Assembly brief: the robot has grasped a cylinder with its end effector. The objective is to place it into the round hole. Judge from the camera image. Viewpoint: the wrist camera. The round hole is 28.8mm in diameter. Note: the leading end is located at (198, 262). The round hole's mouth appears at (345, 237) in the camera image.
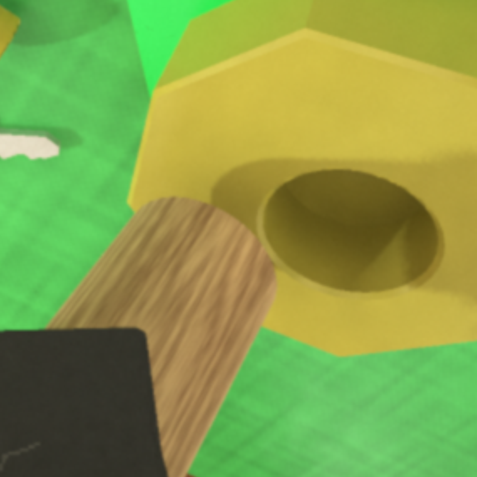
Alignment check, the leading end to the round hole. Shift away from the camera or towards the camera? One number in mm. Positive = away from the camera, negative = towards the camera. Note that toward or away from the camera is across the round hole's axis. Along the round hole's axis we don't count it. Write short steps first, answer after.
Leading end at (198, 262), round hole at (345, 237)
Gap along the axis ≈ 13.6 mm
Pushed straight in, it lands at (216, 210)
Its miss has a component of 8.3 px away from the camera
Scale that way ≈ 4.03 px/mm
Offset = 8.3 / 4.03 = 2.1 mm
So: -2.1

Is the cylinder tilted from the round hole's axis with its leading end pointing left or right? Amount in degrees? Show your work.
Leading end at (198, 262)
10 mm back along its center line: (174, 300)
If it were straight, that would be at (183, 306)
The difference has a component of 10.4 px left
At about 6.28 px/mm, that's 10.4 / 6.28 = 1.7 mm
Its back end leans asin(1.7 / 10) = 10° that way, so its leading end points right
So: right, 10 deg

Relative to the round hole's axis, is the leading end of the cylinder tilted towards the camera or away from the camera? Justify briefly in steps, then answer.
Leading end at (198, 262)
10 mm back along its center line: (174, 300)
If it were straight, that would be at (183, 306)
The difference has a component of 1.5 px towards the camera
At about 3.97 px/mm, that's 1.5 / 3.97 = 0.4 mm
Its back end leans asin(0.4 / 10) = 2° that way, so its leading end points away from the camera
So: away
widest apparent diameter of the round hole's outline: 178 px
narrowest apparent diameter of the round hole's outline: 120 px
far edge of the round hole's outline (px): (328, 291)
